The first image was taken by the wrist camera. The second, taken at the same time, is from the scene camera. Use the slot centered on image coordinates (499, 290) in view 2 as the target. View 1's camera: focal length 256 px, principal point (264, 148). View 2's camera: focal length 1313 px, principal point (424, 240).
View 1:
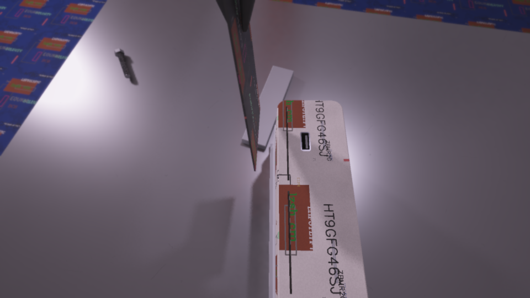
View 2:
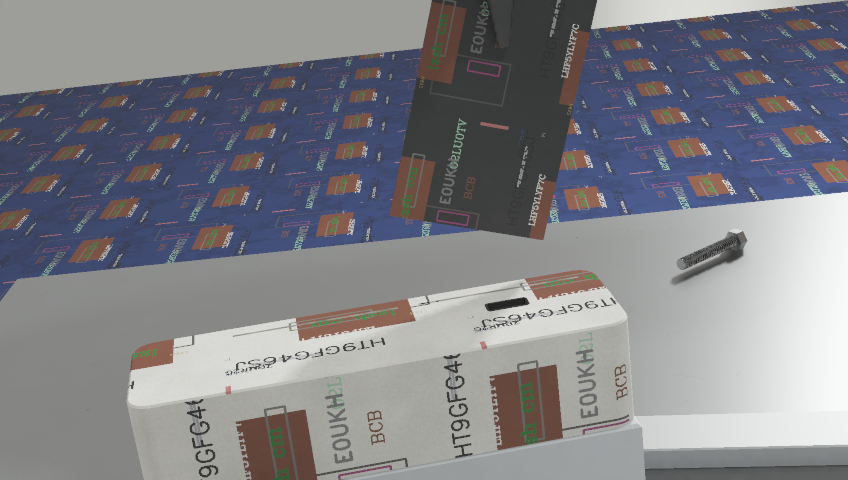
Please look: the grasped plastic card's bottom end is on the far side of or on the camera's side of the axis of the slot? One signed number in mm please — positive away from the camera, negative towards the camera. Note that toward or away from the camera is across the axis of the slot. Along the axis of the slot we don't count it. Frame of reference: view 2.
18
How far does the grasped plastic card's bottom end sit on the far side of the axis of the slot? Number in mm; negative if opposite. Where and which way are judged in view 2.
18
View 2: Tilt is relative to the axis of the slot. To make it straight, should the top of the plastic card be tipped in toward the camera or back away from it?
It should be tipped 9 degrees in toward the camera.
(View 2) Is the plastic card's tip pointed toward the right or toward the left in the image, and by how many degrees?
Toward the left, 18°
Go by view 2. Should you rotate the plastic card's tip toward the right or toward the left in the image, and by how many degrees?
Toward the right, 18°
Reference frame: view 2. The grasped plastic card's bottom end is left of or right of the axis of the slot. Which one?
left
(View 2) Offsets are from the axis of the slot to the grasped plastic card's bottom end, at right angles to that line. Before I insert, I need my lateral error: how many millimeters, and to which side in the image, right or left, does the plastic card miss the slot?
8 mm, left
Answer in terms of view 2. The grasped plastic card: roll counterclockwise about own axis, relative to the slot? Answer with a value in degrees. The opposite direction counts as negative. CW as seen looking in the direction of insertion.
0
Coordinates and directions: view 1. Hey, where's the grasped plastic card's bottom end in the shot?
(257, 136)
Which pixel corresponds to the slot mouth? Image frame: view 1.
(287, 140)
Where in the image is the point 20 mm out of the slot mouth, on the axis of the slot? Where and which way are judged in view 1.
(290, 125)
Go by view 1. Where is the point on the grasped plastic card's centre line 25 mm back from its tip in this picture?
(252, 101)
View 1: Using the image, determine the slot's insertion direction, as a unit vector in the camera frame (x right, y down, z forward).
[0.00, 0.42, 0.91]
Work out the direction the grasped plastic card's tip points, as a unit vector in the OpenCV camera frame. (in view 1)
[0.09, 0.70, 0.71]
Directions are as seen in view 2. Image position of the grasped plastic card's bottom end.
(467, 228)
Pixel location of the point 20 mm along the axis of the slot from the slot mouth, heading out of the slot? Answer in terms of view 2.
(493, 234)
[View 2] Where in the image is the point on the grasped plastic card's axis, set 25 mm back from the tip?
(482, 156)
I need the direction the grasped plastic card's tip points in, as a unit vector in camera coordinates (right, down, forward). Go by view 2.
[-0.20, 0.96, 0.22]
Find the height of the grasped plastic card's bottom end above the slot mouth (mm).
16
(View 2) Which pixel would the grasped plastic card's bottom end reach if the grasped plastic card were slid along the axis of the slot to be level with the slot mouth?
(472, 272)
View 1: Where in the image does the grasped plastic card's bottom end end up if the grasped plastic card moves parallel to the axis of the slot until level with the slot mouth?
(258, 147)
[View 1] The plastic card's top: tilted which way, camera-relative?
Away from the camera.
